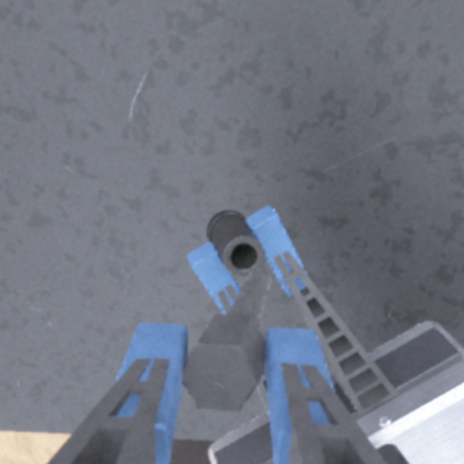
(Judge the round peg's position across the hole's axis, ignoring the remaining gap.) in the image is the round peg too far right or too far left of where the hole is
too far right
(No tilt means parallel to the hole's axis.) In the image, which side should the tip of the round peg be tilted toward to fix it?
Left
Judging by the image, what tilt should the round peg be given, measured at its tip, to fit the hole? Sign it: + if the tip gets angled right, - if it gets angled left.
-17°
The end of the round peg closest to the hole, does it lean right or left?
It leans right.
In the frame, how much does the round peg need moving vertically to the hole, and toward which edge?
4.9 mm, toward the top edge
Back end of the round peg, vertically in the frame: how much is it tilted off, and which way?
5°, up
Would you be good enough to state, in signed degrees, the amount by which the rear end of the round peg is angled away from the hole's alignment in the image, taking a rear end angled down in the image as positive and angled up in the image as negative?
-5°
